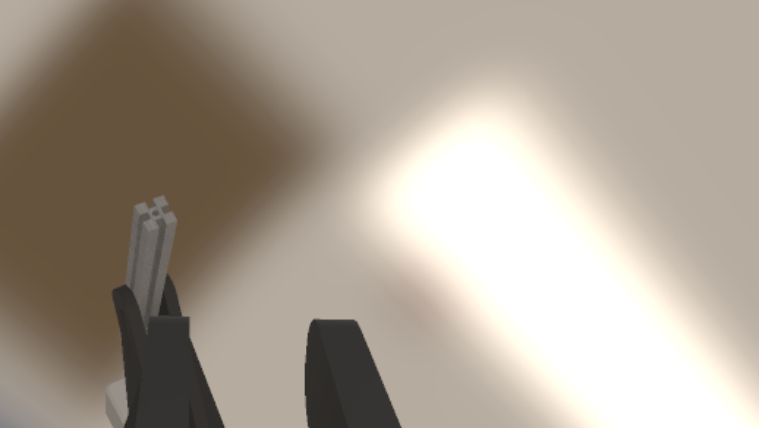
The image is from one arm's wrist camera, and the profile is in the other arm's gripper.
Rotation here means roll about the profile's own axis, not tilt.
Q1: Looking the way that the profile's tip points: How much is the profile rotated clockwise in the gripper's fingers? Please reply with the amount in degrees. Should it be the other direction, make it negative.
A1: -2
